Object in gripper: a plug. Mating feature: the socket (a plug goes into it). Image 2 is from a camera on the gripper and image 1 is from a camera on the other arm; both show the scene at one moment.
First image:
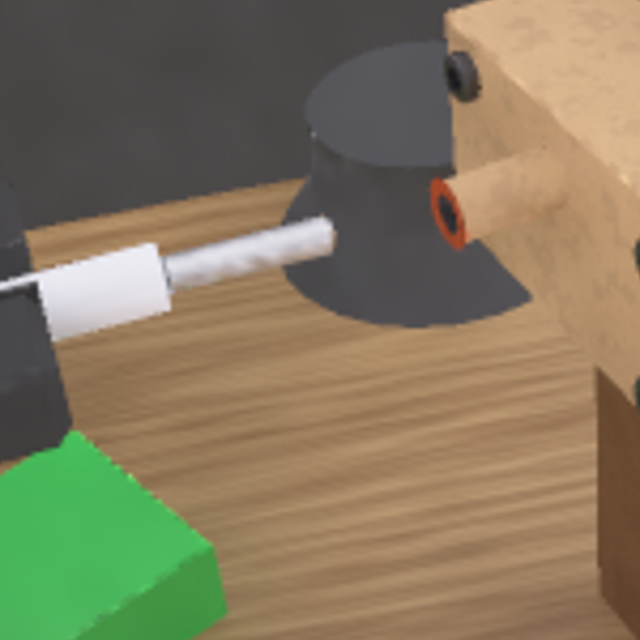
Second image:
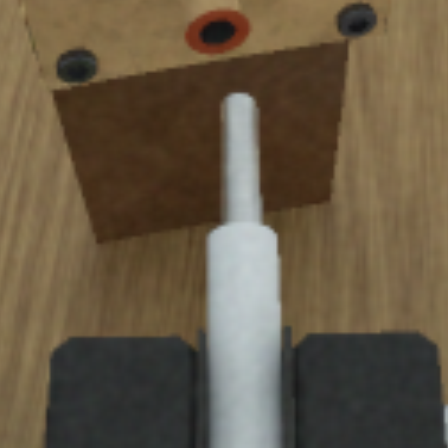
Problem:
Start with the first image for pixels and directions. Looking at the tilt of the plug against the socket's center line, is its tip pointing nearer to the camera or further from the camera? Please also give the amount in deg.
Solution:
nearer, 8 degrees
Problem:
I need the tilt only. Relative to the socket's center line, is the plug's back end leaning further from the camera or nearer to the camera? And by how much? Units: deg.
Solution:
further, 8 degrees
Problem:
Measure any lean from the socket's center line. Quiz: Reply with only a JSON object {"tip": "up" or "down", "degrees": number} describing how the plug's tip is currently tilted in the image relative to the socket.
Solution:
{"tip": "down", "degrees": 6}
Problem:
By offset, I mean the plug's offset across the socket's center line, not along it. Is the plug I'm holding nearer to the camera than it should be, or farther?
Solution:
It's nearer than it should be.
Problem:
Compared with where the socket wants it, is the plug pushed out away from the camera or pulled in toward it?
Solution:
Pulled in
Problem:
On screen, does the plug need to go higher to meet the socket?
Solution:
No
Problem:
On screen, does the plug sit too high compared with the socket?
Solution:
Yes
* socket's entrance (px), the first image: (448, 214)
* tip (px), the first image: (332, 233)
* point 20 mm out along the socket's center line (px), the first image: (275, 277)
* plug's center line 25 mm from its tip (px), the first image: (95, 293)
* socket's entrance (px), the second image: (217, 32)
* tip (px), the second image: (238, 100)
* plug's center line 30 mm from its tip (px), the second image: (244, 349)
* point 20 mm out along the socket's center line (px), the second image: (252, 163)
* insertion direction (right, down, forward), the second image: [-0.16, -0.89, 0.43]
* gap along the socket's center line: 13.2 mm
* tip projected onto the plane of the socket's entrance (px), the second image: (216, 16)
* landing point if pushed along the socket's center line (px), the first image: (446, 192)
